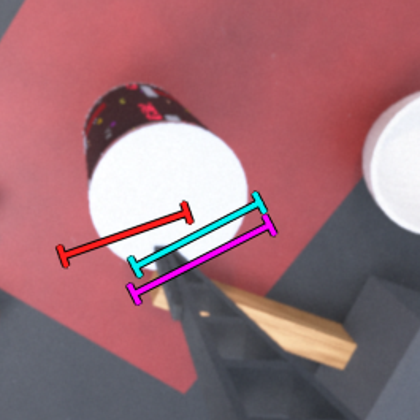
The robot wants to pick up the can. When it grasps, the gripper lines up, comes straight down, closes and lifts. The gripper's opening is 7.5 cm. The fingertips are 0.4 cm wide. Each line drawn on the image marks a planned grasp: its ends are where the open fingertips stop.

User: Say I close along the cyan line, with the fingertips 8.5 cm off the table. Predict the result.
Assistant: A finger catches its edge, and pushes it aside.
